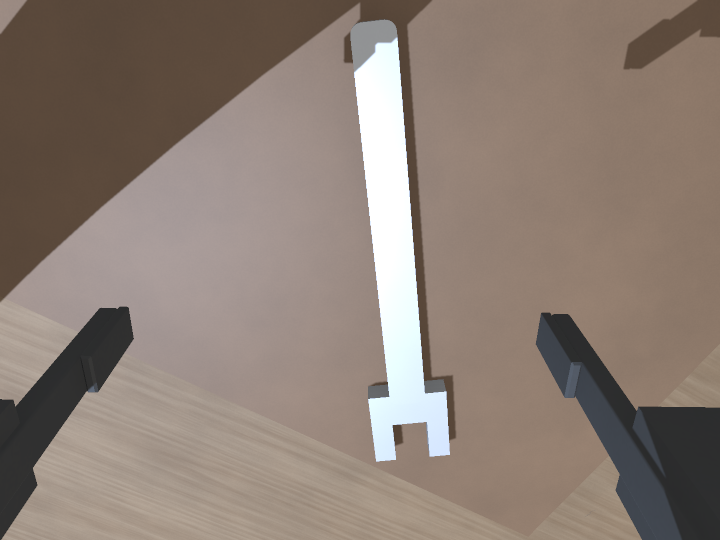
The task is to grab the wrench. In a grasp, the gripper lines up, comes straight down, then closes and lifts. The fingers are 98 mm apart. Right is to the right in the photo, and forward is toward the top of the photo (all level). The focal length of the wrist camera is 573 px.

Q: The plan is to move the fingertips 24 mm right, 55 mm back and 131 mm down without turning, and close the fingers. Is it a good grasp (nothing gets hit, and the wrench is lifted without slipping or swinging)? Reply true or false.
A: true

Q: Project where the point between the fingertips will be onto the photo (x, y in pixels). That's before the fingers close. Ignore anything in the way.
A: [395, 288]

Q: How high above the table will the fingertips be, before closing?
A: 6 mm

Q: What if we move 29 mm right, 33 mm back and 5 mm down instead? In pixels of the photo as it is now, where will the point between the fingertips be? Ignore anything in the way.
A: [446, 422]

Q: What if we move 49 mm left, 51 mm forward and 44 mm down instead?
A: [160, 83]
